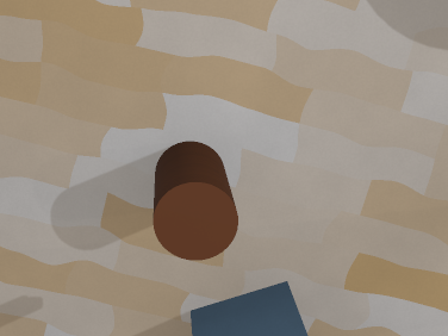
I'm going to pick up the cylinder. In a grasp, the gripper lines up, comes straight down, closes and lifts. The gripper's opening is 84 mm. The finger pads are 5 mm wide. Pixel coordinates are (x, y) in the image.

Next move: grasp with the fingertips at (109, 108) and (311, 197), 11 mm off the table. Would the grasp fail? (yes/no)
yes
